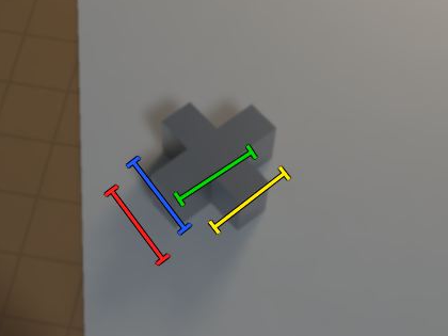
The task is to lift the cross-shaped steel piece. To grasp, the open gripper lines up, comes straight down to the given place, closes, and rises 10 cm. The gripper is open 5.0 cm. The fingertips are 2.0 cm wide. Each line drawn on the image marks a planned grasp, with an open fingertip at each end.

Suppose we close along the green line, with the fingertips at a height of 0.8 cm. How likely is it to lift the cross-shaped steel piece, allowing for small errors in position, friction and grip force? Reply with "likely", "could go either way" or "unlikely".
unlikely
